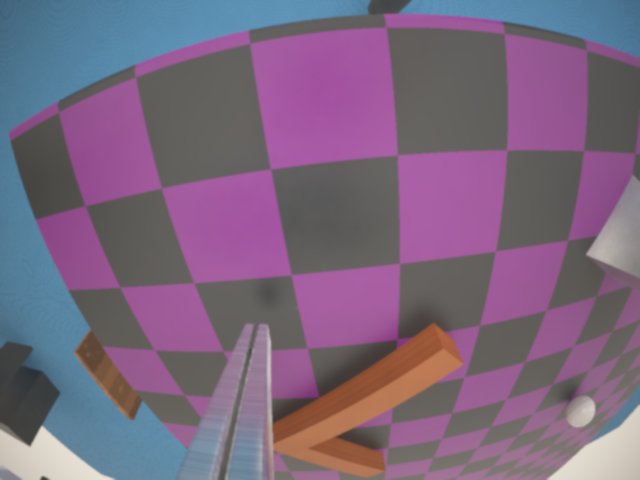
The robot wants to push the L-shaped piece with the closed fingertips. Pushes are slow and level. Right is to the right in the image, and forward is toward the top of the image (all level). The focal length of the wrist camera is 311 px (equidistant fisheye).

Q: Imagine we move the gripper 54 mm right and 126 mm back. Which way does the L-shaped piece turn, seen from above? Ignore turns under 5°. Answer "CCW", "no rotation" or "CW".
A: no rotation
